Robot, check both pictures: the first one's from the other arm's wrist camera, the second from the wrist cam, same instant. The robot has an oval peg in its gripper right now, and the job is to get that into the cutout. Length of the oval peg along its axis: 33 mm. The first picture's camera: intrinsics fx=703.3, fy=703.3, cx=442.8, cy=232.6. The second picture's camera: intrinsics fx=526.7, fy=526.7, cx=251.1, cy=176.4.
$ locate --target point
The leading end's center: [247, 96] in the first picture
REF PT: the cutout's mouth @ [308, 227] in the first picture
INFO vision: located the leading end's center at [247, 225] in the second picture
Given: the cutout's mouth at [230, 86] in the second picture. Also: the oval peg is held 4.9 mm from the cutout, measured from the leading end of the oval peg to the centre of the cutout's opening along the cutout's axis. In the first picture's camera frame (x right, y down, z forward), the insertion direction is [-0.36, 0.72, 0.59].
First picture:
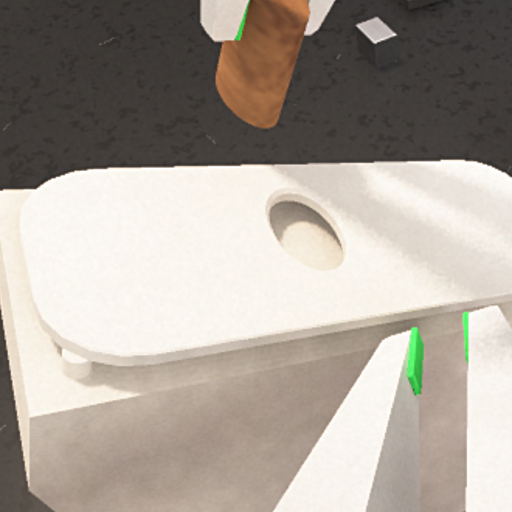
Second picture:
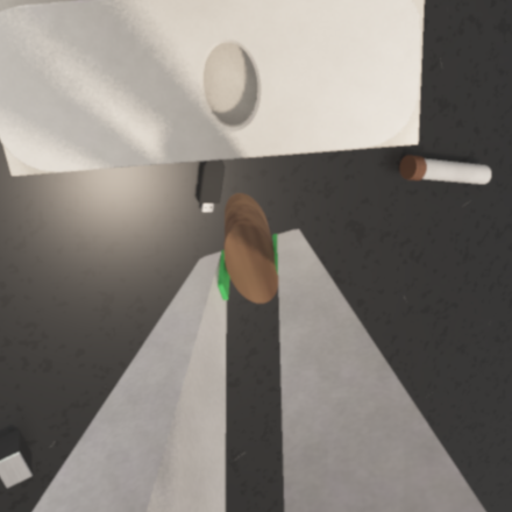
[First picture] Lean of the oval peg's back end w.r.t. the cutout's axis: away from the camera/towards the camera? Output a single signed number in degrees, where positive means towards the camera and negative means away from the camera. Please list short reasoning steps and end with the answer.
If it were straight, the oval peg would be seen about 58° from end-on
It's seen about 48° from end-on
Its back end leans 58 - 48 = 10° towards the camera, so its leading end points away from the camera
Answer: 10
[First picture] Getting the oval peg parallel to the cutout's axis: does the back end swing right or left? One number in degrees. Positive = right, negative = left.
-2
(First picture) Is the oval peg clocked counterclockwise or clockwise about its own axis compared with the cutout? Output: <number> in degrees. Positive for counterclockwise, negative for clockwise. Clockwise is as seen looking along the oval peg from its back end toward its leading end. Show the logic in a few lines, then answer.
Across its leading end, its midline runs from [224, 101] to [269, 92]
Matched to the cutout, that would run from [221, 97] to [271, 96]
So it's rolled about 14° counterclockwise
Answer: 14
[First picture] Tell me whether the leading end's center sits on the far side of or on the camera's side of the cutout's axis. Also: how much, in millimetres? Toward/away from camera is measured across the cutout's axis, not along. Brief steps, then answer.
The first picture: leading end at [247, 96], cutout at [308, 227]
The second picture: leading end at [247, 225], cutout at [230, 86]
Let g be the gap along the axis, d the offset away from the first picture's camera, and s the offset to the right in the first picture
s ≈ -22.3 mm
In the first picture it looks 27.5 mm out along the axis: 0.76 g + 0.64 d + 0.06 s = 27.5
In the second picture it looks 43.5 mm out along the axis: 0.23 g + 0.94 d - 0.25 s = 43.5
Solving: g = 5.0 mm, d = 39.1 mm
Answer: 39.1 mm to the far side
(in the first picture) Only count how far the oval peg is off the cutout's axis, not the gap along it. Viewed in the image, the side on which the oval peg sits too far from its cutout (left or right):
Left
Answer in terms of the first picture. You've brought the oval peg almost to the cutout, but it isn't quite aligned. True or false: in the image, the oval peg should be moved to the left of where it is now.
False
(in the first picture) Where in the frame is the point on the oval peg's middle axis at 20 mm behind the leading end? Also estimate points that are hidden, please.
[262, 36]
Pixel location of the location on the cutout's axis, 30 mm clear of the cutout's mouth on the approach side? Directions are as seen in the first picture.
[343, 121]
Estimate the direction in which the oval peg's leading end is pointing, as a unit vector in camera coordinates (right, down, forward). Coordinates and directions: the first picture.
[-0.38, 0.59, 0.71]
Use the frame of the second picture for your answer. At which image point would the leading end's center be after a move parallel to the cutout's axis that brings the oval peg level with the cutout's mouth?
[247, 219]
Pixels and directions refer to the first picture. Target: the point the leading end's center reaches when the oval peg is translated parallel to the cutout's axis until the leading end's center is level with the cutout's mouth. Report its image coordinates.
[243, 112]
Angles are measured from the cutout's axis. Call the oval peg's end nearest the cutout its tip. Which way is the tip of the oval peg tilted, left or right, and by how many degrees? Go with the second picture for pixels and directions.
Left, 2 degrees
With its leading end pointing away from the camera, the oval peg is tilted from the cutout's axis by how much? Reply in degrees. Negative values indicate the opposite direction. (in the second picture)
10
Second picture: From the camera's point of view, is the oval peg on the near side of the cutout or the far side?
The far side.
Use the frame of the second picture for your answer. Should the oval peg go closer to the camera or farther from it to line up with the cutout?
Closer
